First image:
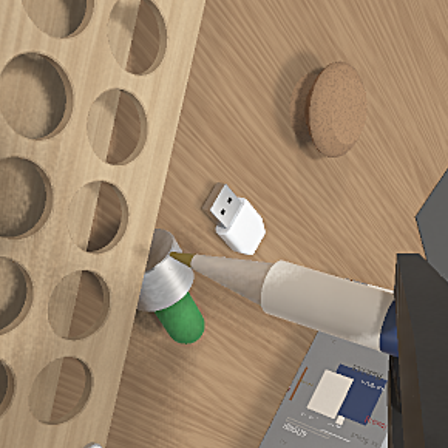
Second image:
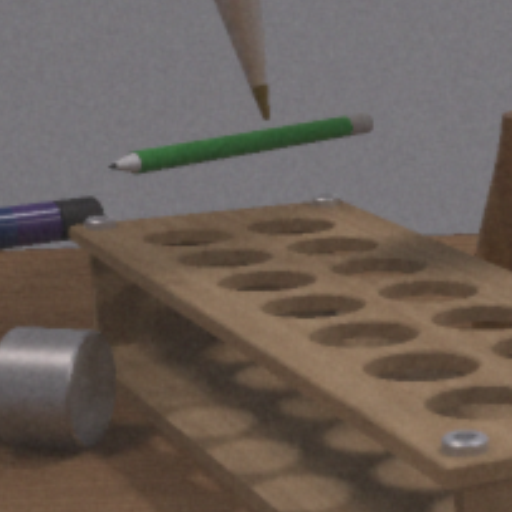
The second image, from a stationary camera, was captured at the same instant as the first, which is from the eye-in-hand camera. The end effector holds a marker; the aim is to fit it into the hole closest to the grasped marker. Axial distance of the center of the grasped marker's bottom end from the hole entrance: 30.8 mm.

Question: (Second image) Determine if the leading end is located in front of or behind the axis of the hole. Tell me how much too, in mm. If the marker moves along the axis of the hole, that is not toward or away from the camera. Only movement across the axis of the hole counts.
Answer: Behind, 4 mm
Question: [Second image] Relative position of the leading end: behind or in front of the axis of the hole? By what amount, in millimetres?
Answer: Behind, 4 mm
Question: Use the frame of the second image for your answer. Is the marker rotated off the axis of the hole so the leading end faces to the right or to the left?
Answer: Right
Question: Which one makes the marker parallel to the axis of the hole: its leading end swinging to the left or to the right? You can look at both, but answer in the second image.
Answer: Left
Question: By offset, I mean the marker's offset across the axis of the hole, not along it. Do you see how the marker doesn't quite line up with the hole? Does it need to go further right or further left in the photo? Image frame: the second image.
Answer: It needs to go further left.
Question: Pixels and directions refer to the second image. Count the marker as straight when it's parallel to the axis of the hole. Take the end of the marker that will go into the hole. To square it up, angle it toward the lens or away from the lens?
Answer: Toward the lens
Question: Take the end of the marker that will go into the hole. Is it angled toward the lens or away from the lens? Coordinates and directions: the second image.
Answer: Away from the lens
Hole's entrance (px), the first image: (100, 218)
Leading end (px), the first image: (170, 254)
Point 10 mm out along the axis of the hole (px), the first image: (125, 224)
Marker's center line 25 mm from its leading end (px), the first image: (262, 283)
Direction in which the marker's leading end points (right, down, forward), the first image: [-0.88, -0.29, 0.38]
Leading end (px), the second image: (267, 119)
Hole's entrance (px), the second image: (266, 279)
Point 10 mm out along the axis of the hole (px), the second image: (264, 229)
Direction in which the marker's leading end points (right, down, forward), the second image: [0.18, 0.94, 0.30]
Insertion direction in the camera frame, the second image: [0.00, 0.97, 0.24]
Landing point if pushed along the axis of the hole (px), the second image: (273, 274)
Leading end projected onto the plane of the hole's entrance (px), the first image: (88, 230)
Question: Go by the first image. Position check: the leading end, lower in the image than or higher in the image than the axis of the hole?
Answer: Lower
